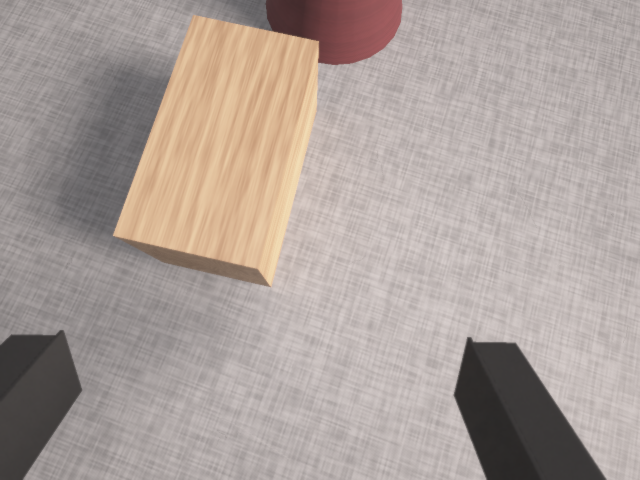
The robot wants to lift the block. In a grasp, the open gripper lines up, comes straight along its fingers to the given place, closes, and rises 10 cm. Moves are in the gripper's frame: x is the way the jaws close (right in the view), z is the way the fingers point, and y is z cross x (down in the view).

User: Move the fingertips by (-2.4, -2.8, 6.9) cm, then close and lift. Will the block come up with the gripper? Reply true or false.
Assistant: true
